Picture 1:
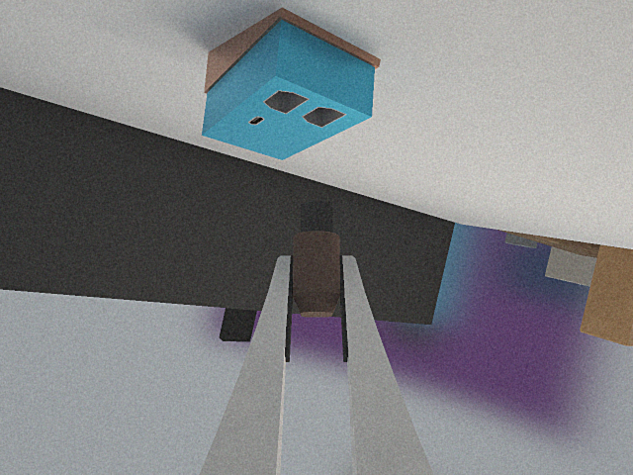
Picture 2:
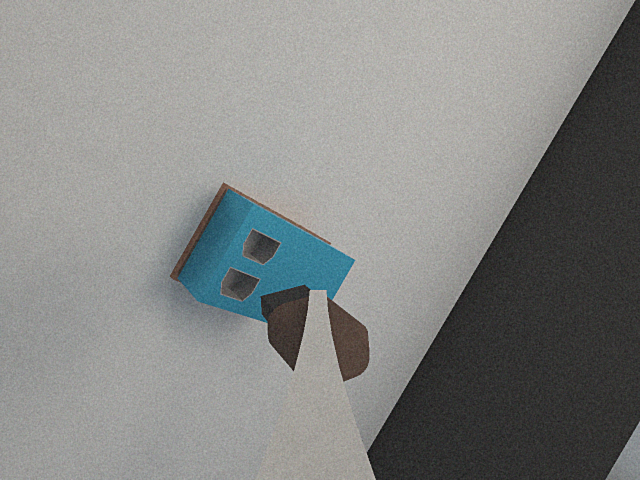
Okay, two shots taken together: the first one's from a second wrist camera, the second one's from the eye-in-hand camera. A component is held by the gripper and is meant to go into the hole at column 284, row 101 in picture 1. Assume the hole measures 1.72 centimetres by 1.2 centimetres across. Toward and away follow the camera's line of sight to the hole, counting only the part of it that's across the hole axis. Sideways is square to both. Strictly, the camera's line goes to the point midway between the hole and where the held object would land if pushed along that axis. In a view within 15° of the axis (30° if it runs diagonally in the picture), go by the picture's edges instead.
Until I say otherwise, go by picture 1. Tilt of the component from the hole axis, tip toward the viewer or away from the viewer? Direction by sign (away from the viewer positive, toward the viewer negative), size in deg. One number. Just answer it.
6
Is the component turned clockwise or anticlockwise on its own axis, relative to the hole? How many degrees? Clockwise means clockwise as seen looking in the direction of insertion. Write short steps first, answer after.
Across its tip, its midline runs from (301, 209) to (331, 209)
Matched to the hole, that would run from (303, 205) to (328, 212)
So it's rolled about 35° anticlockwise
=> Anticlockwise, 35°
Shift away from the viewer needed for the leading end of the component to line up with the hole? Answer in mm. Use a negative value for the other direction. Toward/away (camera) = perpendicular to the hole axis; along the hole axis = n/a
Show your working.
Picture 1: tip at (316, 209), hole at (284, 101)
Picture 2: tip at (283, 304), hole at (238, 285)
Let g be the gap along the axis, d the offset away from picture 1's camera, and s the offset to the right in picture 1
s ≈ 16.3 mm
In picture 1 it looks 36.8 mm out along the axis: 0.89 g + 0.45 d - 0.02 s = 36.8
In picture 2 it looks -5.6 mm across the axis (down is positive): -0.75 d - 0.66 s = -5.6
Solving: g = 45.2 mm, d = -6.9 mm
=> 6.9
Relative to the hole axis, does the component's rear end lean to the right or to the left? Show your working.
Tip at (316, 209)
30 mm back along its center line: (316, 288)
If it were straight, that would be at (310, 289)
The difference has a component of 5.8 px to the right
At about 2.78 px/mm, that's 5.8 / 2.78 = 2.1 mm
Its rear end leans asin(2.1 / 30) = 4° that way, so its tip points to the left
=> Right
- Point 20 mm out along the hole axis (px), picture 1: (279, 148)
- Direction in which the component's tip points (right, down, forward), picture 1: [0.00, -0.96, 0.29]
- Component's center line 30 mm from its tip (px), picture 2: (328, 347)
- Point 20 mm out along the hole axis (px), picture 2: (261, 306)
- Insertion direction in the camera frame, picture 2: [-0.60, -0.36, 0.72]
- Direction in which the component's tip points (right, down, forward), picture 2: [-0.51, -0.31, 0.80]
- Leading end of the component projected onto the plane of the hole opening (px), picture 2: (225, 254)
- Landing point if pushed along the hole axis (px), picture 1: (325, 97)
